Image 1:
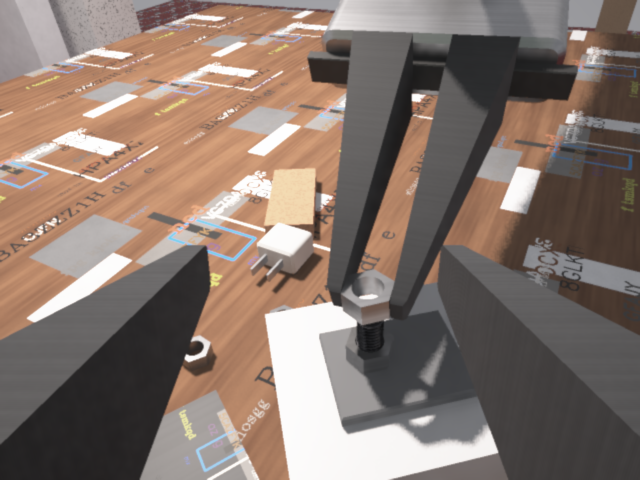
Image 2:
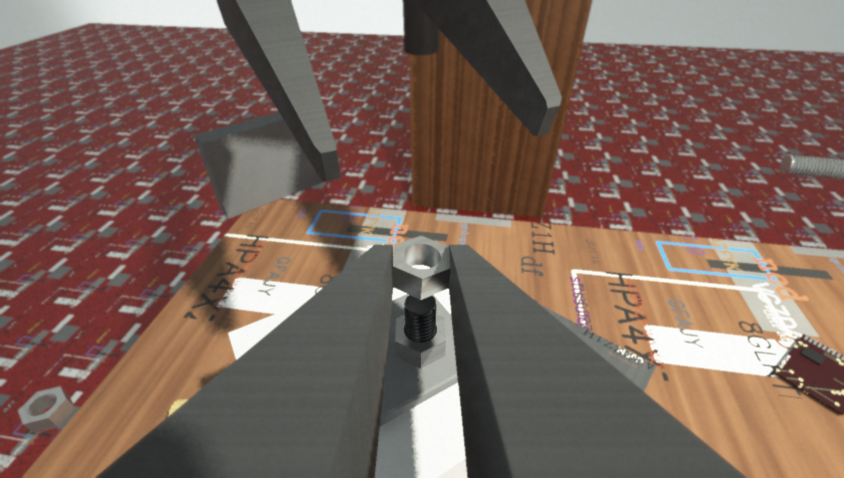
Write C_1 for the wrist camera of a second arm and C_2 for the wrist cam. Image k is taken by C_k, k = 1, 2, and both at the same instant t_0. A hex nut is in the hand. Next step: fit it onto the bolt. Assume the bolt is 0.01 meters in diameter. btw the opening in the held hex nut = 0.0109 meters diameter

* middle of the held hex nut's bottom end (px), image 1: (369,305)
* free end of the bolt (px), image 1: (370,317)
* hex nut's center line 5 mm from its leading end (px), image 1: (368,295)
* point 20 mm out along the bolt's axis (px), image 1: (370,275)
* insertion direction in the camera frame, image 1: [0.05, 0.78, 0.62]
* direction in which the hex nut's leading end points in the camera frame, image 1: [0.11, 0.79, 0.61]
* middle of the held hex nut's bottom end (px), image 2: (420,277)
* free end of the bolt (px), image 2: (420,301)
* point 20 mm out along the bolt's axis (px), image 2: (420,252)
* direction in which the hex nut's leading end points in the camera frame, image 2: [-0.06, 0.78, 0.63]
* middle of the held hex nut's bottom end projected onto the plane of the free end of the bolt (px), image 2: (420,296)
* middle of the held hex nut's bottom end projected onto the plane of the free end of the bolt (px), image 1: (368,321)
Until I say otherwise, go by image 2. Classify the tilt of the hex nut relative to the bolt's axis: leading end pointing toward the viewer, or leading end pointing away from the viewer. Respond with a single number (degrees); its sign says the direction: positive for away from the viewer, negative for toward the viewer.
-0.2
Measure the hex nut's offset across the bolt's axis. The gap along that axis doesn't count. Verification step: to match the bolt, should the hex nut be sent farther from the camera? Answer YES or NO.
NO
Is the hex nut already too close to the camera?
No
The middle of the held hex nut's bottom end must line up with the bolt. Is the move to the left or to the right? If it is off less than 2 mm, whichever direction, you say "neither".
neither
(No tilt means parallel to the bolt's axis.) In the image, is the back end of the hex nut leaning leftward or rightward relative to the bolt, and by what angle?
Rightward, 3.4°
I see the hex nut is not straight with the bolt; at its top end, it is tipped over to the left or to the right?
It is tipped to the right.
